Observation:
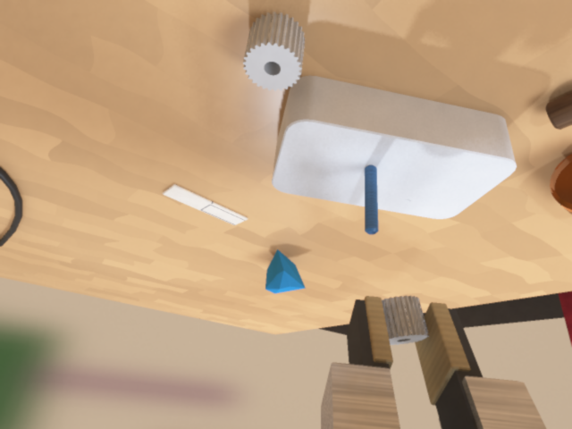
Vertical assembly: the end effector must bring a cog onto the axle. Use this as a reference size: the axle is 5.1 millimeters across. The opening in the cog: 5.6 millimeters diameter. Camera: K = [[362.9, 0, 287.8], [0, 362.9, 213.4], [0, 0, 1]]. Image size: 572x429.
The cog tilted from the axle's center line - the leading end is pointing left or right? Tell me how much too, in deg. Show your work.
Leading end at (395, 302)
10 mm back along its center line: (400, 327)
If it were straight, that would be at (396, 327)
The difference has a component of 4.6 px right
At about 2.58 px/mm, that's 4.6 / 2.58 = 1.8 mm
Its tail end leans asin(1.8 / 10) = 10° that way, so its leading end points left
Final answer: left, 10°

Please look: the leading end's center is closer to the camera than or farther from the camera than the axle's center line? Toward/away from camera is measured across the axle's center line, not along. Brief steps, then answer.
Leading end at (395, 302), axle at (371, 232)
Gap along the axis ≈ 18.2 mm
Pushed straight on, it lands at (393, 261)
Its miss has a component of 28.7 px farther from the camera
Scale that way ≈ 0.95 px/mm
Offset = 28.7 / 0.95 = 30.2 mm
Final answer: farther

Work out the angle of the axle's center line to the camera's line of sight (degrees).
65°

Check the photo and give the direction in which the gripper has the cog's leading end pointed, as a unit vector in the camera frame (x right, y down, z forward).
[-0.08, -0.86, 0.50]

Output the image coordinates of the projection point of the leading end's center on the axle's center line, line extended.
(372, 279)
